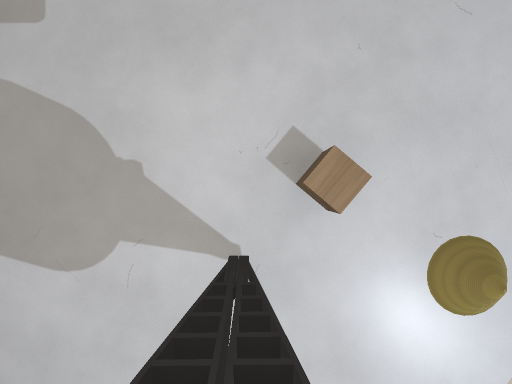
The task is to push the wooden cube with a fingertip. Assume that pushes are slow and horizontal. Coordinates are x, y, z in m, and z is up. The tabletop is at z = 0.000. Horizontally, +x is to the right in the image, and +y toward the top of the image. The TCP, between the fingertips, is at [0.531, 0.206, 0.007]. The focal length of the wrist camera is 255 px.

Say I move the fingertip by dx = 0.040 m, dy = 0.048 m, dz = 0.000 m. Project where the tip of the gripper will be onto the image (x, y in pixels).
[307, 179]

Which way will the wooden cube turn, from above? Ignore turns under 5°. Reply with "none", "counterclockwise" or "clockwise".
clockwise
